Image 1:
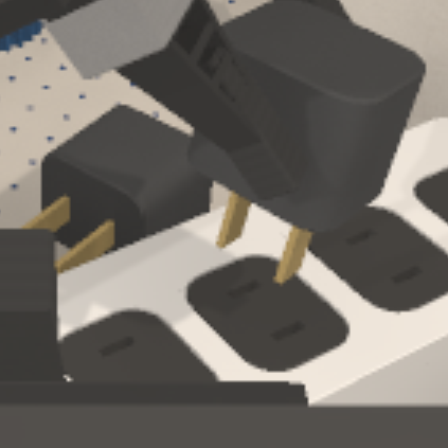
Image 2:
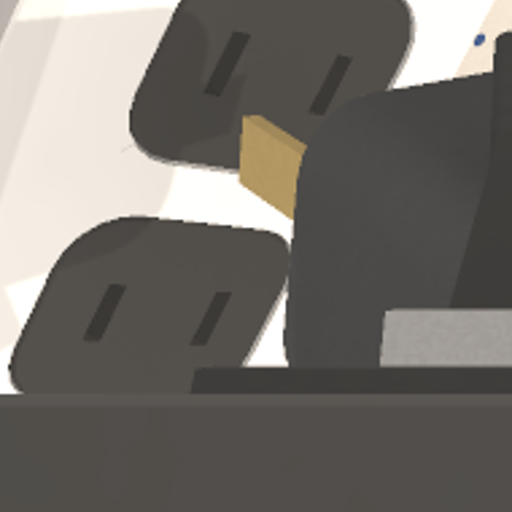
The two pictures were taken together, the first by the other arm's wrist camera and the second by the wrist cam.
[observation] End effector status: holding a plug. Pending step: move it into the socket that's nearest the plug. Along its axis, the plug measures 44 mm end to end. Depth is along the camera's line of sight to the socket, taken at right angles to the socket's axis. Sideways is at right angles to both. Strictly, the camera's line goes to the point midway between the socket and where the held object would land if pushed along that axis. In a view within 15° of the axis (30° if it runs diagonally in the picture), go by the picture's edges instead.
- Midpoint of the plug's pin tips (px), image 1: [257, 259]
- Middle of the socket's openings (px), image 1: [265, 309]
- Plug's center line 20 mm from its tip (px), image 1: [285, 168]
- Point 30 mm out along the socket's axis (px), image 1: [283, 183]
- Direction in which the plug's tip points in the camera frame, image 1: [-0.14, 0.82, 0.55]
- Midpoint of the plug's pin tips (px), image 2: [305, 135]
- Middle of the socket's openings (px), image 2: [280, 75]
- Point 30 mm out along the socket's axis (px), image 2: [452, 250]
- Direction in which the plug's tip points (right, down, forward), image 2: [-0.67, -0.35, 0.65]
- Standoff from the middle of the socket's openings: 10.6 mm
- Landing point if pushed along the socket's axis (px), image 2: [250, 77]
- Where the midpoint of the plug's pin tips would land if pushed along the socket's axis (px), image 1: [251, 301]

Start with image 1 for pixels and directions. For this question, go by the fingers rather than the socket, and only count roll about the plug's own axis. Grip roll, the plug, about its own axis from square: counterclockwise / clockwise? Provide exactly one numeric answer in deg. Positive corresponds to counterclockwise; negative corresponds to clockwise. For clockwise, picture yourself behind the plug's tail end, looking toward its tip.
-20.0

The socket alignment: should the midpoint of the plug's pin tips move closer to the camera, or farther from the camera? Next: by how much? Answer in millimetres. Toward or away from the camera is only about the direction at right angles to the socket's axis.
1.7 mm closer

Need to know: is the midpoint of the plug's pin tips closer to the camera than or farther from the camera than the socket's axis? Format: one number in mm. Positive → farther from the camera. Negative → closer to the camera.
1.7

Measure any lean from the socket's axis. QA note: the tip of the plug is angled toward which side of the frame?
Left

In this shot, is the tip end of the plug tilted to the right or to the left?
It's tilted to the left.

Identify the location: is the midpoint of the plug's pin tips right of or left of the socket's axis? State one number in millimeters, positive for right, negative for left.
-2.8

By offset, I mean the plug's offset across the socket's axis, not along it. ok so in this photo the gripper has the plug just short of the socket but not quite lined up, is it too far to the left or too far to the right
too far to the left

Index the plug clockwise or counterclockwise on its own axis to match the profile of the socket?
Clockwise

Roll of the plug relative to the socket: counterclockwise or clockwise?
Counterclockwise

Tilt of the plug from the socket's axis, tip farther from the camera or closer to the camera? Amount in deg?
6.4 deg closer
